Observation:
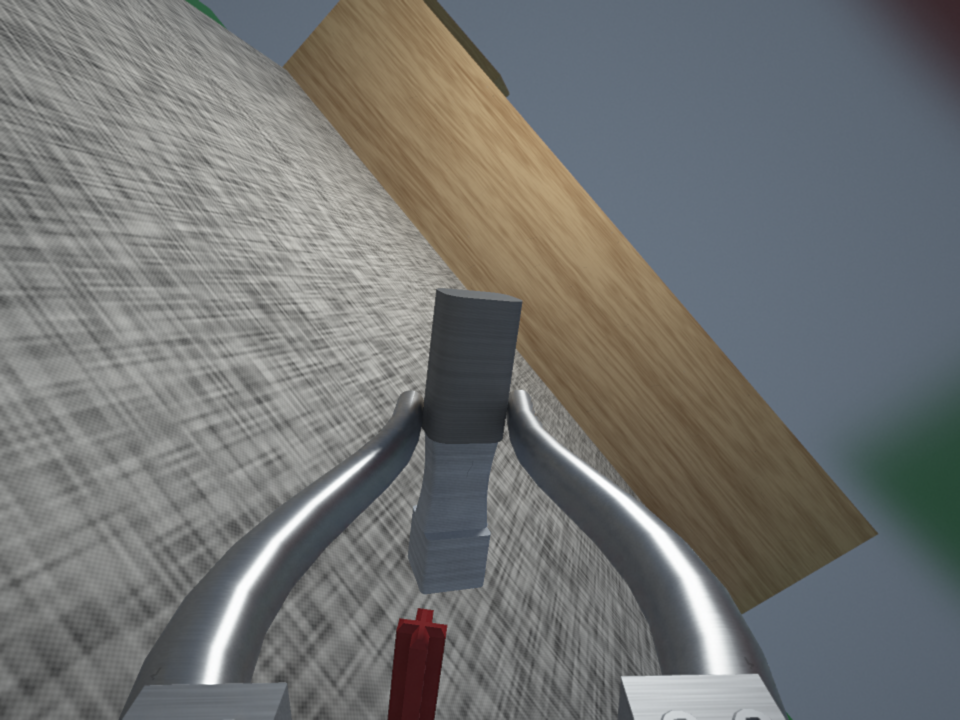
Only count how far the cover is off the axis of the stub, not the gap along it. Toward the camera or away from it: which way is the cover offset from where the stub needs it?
Away

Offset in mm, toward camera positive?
-3.5 mm

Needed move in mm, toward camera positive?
3.5 mm

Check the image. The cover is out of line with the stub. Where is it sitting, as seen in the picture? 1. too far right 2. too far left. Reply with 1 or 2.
1

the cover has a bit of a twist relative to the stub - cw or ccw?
ccw

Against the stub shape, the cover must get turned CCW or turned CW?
CW

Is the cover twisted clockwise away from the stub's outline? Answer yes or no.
No

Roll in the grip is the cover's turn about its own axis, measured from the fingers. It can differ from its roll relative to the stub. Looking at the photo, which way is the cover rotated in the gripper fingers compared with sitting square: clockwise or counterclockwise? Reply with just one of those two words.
counterclockwise

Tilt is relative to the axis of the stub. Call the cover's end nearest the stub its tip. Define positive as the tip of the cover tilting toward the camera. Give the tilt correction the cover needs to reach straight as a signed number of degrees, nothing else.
-6.5

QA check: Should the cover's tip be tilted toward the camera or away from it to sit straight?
The tip should be tilted 6.5° away from the camera.
